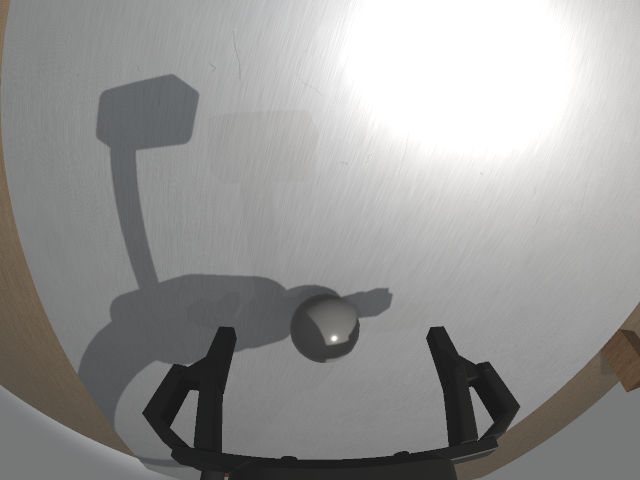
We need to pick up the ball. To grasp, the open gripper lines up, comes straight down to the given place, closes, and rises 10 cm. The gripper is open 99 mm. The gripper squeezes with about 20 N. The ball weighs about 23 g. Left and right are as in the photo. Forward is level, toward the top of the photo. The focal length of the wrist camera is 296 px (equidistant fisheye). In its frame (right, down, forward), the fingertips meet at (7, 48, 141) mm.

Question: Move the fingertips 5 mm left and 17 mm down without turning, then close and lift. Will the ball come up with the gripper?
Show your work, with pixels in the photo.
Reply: Open fingertips: (233, 309) and (412, 310)
Their height above the table: 26 mm
Way in: clear.
The fingers overlap it by 9 mm from their tips.
They only catch its edge, so the first finger pushes it aside.
Answer: No.

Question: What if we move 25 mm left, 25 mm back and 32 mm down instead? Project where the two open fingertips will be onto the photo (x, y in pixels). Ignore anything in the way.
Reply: (215, 318) and (368, 322)

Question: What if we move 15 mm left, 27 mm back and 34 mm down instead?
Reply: (231, 319) and (383, 321)

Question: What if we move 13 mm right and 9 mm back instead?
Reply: (262, 346) and (445, 342)
